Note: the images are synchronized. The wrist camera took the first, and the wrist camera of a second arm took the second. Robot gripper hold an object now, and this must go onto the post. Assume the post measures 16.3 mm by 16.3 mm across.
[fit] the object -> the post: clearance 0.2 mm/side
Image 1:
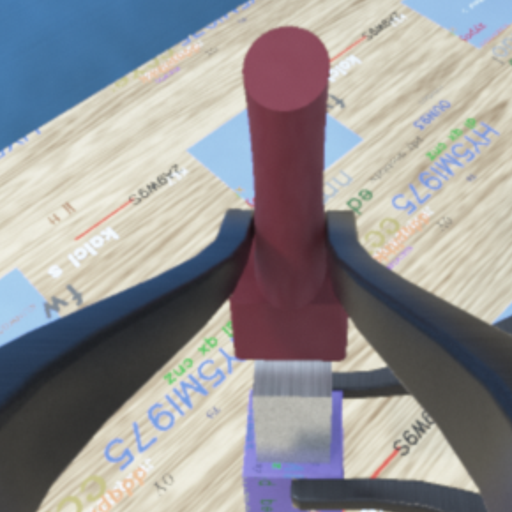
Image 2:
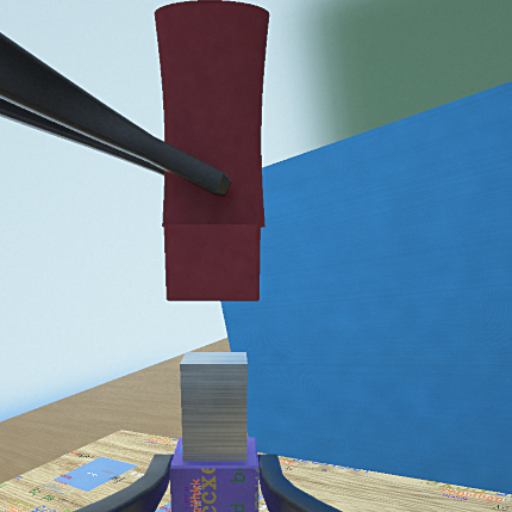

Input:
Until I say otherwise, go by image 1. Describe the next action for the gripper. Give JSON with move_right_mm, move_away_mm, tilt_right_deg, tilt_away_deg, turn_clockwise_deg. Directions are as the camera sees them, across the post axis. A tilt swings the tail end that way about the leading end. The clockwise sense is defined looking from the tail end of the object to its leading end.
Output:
{"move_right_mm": 0.0, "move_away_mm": 0.0, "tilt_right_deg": 0, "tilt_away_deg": 0, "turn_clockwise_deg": 0}

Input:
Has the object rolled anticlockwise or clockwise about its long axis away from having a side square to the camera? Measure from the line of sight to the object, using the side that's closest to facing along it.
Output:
clockwise

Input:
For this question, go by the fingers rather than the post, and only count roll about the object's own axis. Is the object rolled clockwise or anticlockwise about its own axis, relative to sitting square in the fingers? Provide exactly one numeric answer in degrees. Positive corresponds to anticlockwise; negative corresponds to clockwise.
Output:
0.0
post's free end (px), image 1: (293, 363)
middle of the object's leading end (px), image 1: (291, 317)
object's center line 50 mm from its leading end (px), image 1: (287, 111)
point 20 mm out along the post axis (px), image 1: (291, 300)
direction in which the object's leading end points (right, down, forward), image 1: [0.01, 0.78, 0.62]
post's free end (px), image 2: (214, 357)
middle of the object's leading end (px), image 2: (214, 297)
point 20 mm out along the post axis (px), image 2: (213, 276)
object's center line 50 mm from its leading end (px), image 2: (212, 61)
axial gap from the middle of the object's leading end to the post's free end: 14.8 mm
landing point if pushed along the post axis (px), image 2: (214, 357)
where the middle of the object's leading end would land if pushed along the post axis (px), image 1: (292, 363)

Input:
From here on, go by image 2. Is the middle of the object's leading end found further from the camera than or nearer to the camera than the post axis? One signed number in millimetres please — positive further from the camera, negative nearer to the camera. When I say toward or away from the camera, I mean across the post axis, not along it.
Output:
0.0
